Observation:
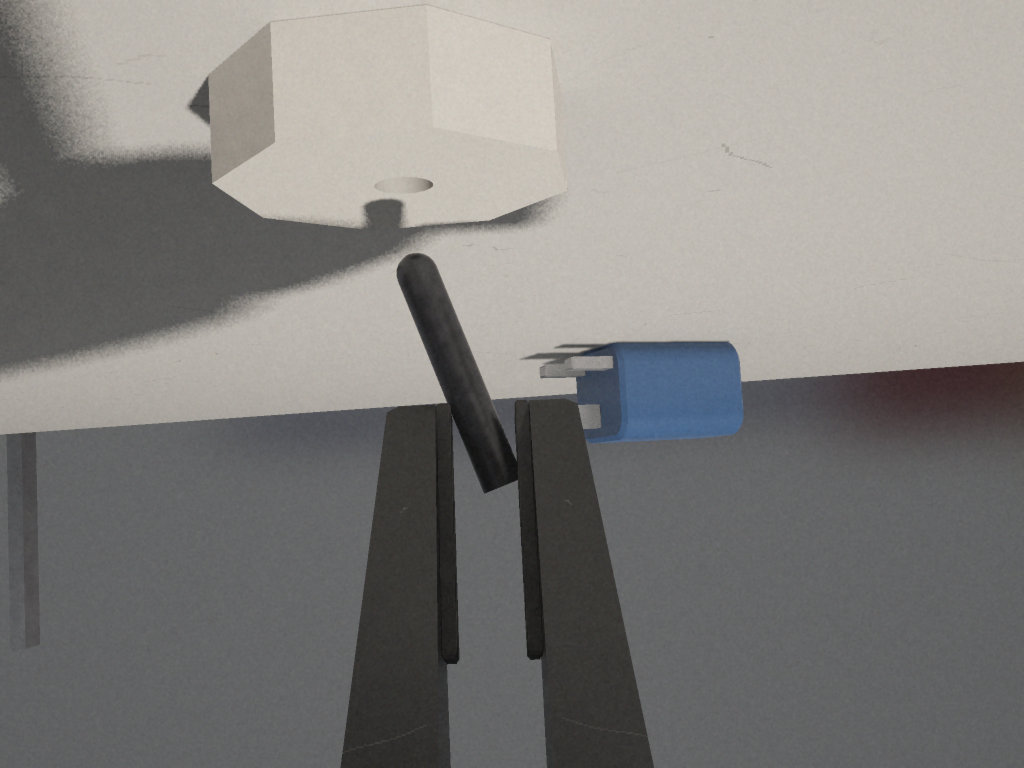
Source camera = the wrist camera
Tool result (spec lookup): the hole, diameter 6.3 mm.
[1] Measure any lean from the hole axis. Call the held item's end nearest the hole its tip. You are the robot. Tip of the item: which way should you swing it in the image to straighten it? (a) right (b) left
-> a
